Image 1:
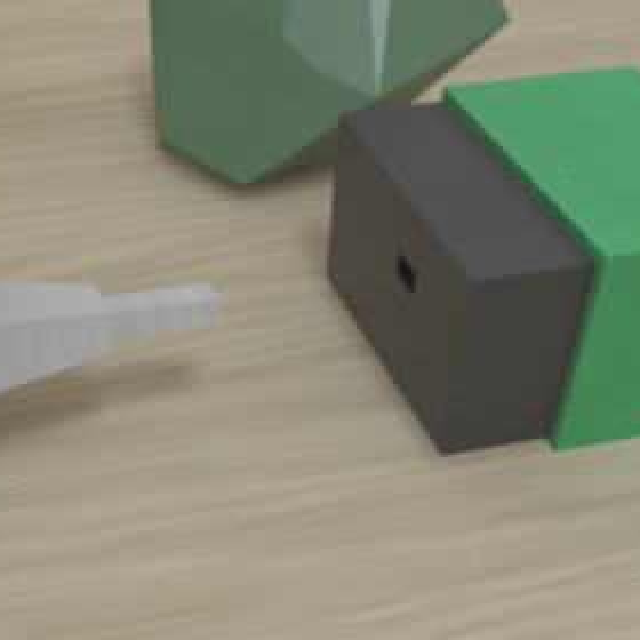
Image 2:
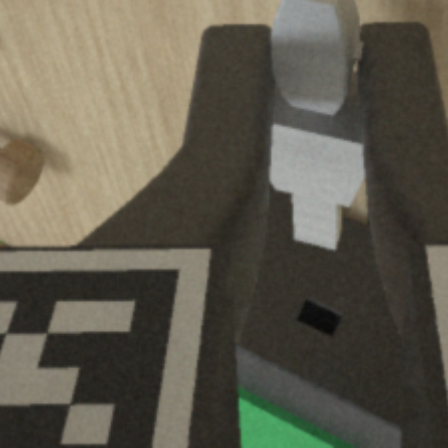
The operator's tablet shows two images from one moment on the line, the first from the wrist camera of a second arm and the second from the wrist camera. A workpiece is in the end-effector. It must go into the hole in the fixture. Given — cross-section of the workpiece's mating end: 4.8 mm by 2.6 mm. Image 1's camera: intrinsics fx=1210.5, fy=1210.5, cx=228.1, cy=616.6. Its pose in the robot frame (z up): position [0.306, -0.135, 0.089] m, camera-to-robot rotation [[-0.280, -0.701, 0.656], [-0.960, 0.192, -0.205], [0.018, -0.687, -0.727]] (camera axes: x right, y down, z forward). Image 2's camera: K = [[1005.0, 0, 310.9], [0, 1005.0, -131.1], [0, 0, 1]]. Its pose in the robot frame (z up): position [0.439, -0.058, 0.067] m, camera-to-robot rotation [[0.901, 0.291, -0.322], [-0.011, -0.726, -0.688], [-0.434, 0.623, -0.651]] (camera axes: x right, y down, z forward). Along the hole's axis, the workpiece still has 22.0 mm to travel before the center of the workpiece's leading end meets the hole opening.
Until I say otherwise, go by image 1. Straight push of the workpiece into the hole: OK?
Not yet. Twist the workpiece 10.5° clockwise, as seen from its back end. Then guide it straight in.
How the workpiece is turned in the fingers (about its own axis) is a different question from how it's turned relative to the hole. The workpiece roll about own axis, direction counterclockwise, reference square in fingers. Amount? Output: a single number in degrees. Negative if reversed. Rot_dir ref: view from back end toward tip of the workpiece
-15.6
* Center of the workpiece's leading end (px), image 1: x=213, y=302
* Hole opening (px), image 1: x=405, y=274
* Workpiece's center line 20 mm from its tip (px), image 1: x=27, y=329
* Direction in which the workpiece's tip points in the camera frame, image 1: [0.96, -0.19, 0.21]
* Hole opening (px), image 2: x=318, y=316
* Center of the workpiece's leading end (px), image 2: x=318, y=234
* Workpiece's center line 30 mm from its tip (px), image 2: x=316, y=79
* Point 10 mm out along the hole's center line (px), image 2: x=318, y=281
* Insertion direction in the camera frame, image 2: [0.01, 0.73, 0.69]
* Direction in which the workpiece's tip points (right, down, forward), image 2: [0.01, 0.73, 0.69]
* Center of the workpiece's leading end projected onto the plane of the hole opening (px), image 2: x=319, y=316
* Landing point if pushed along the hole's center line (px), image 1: x=404, y=274
